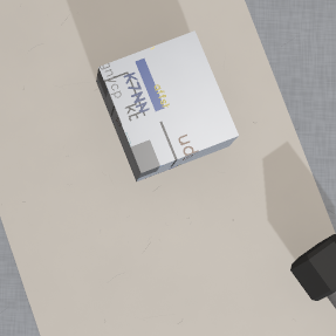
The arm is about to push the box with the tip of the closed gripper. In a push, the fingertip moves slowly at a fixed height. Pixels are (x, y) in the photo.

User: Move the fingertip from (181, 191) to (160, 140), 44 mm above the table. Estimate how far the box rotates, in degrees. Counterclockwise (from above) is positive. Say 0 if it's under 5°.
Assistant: -18
